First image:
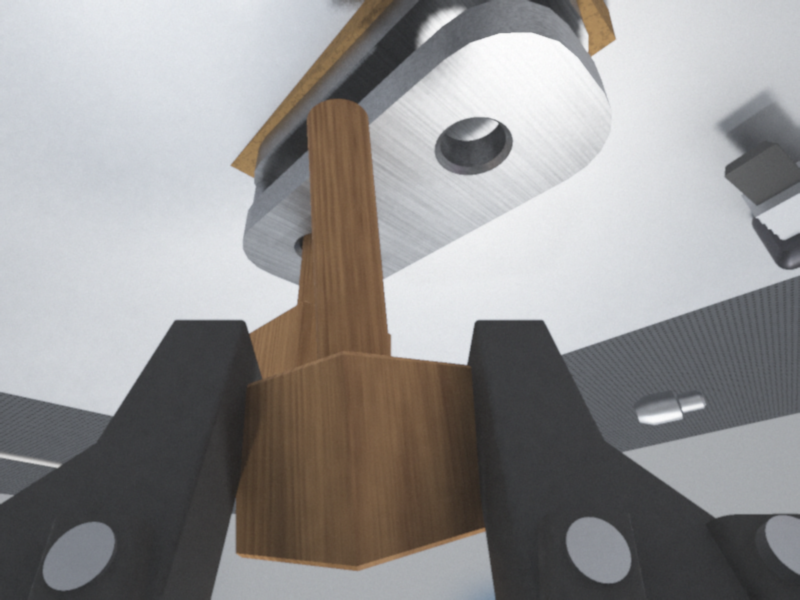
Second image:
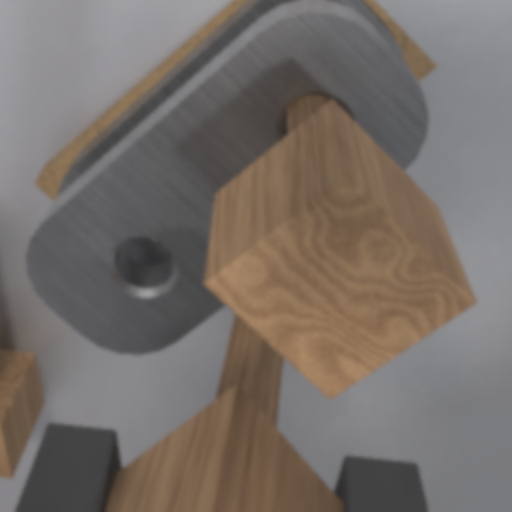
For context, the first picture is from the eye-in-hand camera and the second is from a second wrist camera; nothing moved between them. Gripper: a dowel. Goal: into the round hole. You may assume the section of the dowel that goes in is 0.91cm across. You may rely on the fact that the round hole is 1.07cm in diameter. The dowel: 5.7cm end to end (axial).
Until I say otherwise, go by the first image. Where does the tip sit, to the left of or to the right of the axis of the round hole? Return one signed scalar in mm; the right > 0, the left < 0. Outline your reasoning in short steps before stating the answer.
Tip at (338, 121), round hole at (473, 148)
Gap along the axis ≈ 1.0 mm
Pushed straight in, it lands at (338, 116)
Its miss has a component of 133.9 px to the left
Scale that way ≈ 6.41 px/mm
Offset = 133.9 / 6.41 = 20.9 mm
Answer: -20.9

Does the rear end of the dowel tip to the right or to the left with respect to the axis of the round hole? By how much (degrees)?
Right, 5 degrees

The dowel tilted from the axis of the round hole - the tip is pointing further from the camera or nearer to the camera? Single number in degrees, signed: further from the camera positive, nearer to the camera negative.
-10

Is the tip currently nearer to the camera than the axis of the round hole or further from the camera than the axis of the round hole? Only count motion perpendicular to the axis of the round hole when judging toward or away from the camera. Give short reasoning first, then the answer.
The first image: tip at (338, 121), round hole at (473, 148)
The second image: tip at (262, 311), round hole at (143, 267)
Let g be the gap along the axis, d the offset away from the first image's camera, and s the offset to the right in the first image
s ≈ -20.9 mm
In the first image it looks -7.0 mm out along the axis: 0.71 g + 0.7 d + 0.13 s = -7.0
In the second image it looks 1.8 mm out along the axis: 0.63 g - 0.75 d + 0.2 s = 1.8
Solving: g = 1.0 mm, d = -7.1 mm
Answer: Nearer

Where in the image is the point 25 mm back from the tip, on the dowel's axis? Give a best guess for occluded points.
(348, 276)

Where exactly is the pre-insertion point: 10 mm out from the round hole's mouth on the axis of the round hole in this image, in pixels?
(478, 196)

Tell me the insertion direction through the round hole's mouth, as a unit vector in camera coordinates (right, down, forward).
[-0.01, -0.88, 0.47]

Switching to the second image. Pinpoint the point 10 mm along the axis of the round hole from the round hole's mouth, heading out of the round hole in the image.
(132, 308)

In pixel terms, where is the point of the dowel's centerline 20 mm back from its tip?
(249, 389)

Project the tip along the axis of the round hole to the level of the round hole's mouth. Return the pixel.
(262, 307)

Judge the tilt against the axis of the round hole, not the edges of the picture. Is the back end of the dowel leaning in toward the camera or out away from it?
toward

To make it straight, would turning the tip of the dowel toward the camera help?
Yes
